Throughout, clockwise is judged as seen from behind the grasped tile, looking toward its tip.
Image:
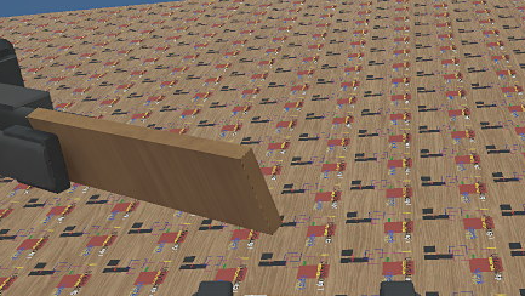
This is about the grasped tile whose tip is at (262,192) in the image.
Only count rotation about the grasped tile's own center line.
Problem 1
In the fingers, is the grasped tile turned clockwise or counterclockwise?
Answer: clockwise
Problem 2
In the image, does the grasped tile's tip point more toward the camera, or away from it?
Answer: toward
